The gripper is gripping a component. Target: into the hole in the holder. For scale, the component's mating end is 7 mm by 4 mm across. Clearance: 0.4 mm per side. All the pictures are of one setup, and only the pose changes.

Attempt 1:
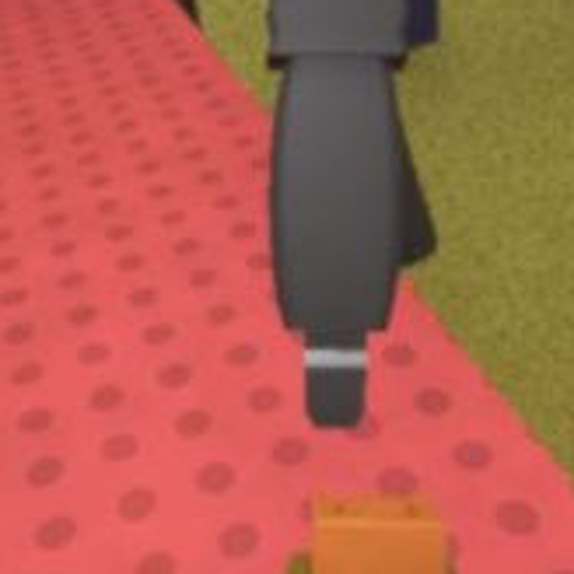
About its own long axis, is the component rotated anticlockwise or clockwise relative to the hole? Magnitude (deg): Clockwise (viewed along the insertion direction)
0°
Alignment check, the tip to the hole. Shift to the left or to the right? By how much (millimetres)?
right, 4.4 mm
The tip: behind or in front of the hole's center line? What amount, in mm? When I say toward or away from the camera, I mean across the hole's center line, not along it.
behind, 17.8 mm
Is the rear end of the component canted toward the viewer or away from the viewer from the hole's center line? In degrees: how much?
away, 2°
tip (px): (333, 426)

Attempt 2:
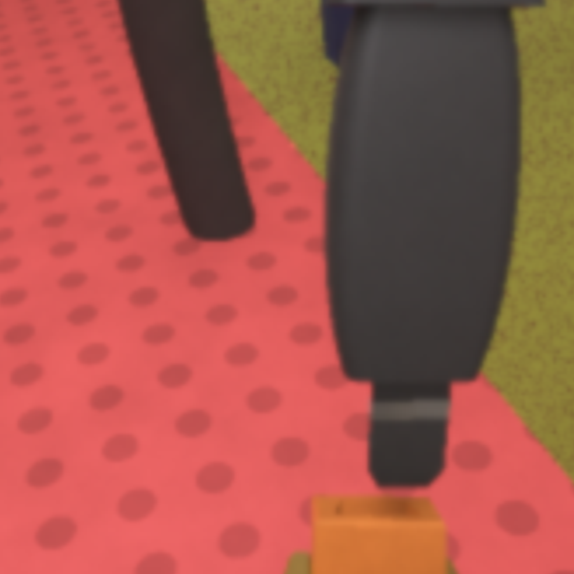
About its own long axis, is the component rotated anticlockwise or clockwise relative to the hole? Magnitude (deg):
anticlockwise, 6°
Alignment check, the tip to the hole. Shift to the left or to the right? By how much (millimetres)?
left, 2.2 mm
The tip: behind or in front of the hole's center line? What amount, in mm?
in front, 1.6 mm
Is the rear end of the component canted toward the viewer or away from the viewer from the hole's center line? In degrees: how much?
toward, 14°
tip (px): (399, 481)

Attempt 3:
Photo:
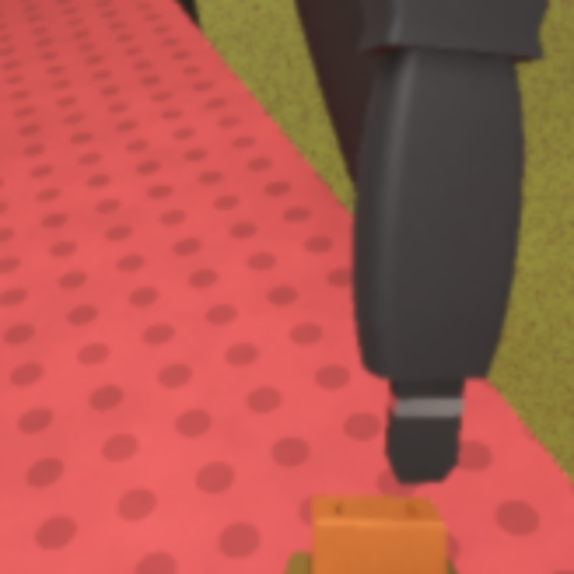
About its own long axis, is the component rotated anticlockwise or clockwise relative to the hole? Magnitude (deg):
anticlockwise, 15°
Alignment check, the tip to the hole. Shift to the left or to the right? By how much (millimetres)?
left, 3.8 mm
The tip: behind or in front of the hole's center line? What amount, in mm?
behind, 6.6 mm
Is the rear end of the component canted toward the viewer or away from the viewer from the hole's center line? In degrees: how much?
toward, 5°
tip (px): (415, 479)

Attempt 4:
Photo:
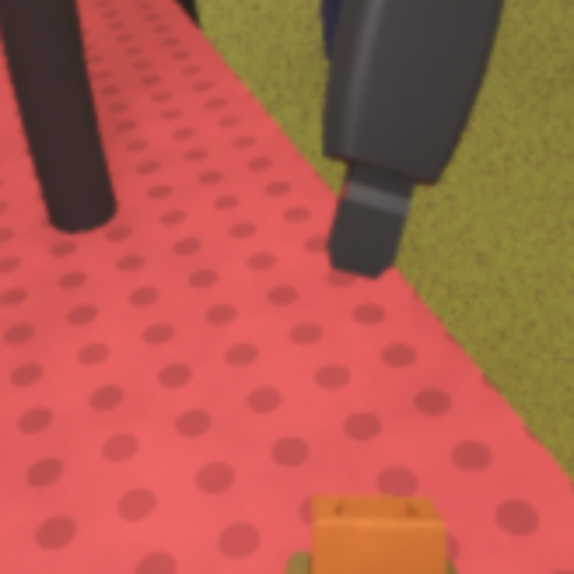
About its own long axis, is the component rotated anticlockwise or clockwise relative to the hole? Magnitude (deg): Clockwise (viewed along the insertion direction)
anticlockwise, 20°
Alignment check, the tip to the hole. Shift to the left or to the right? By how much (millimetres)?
right, 2.7 mm
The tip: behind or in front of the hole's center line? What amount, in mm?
behind, 8.5 mm
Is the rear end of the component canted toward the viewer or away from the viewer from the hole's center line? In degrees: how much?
away, 2°
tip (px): (351, 274)

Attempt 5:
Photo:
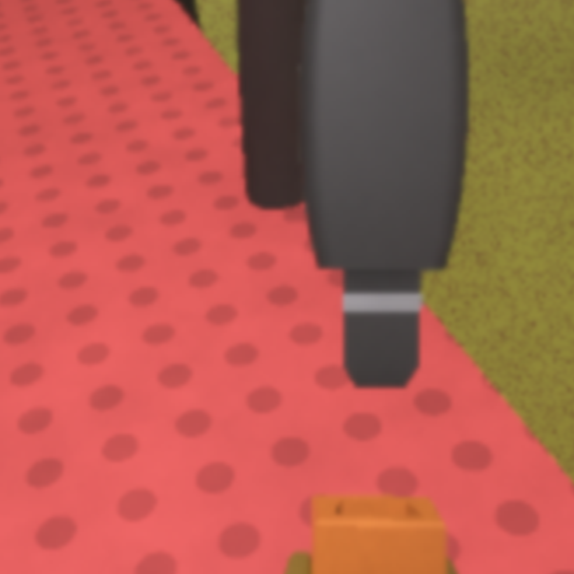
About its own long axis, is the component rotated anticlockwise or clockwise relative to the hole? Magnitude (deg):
0°
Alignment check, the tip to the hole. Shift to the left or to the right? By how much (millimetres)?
left, 0.1 mm
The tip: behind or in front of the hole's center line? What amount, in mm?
behind, 0.2 mm
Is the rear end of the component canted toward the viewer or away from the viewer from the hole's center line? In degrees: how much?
0°
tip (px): (378, 386)

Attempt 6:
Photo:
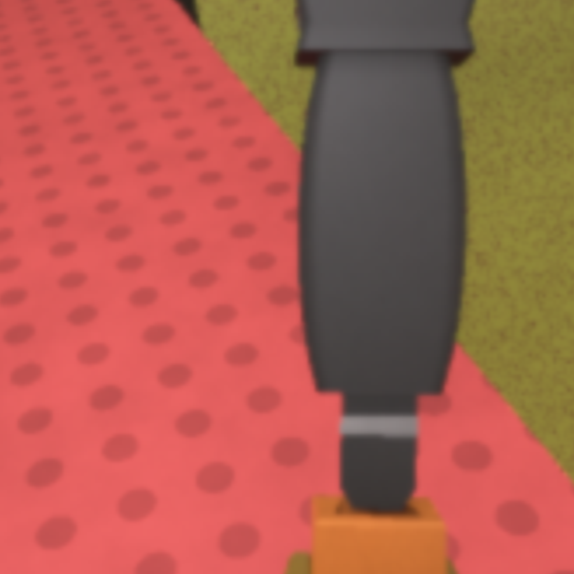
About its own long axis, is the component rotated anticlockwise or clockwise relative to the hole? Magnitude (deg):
0°
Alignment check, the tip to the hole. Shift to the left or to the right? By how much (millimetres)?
0.0 mm
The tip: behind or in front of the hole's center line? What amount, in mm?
0.0 mm
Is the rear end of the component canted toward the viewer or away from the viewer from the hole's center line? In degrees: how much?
0°
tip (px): (375, 505)

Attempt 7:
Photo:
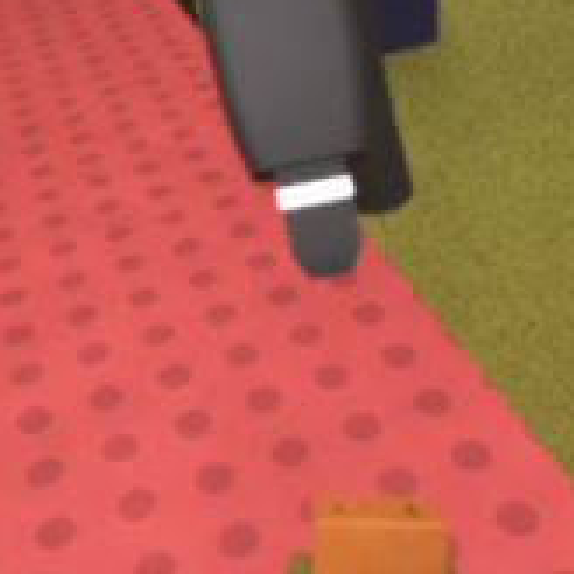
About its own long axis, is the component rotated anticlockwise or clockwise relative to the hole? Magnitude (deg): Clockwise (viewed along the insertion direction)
0°
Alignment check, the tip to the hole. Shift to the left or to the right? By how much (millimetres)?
right, 4.5 mm
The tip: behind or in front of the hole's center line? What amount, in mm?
behind, 4.6 mm
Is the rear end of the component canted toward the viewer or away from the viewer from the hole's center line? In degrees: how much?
away, 8°
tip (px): (331, 274)

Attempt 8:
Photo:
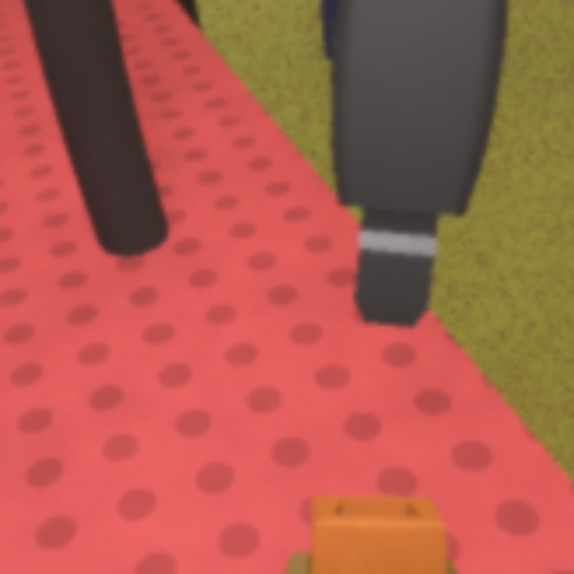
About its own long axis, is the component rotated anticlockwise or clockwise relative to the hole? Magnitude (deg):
clockwise, 9°
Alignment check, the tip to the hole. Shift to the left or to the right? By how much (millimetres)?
left, 1.1 mm
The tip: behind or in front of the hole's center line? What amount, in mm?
behind, 3.0 mm
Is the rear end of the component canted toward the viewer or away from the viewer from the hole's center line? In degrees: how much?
toward, 6°
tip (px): (389, 323)
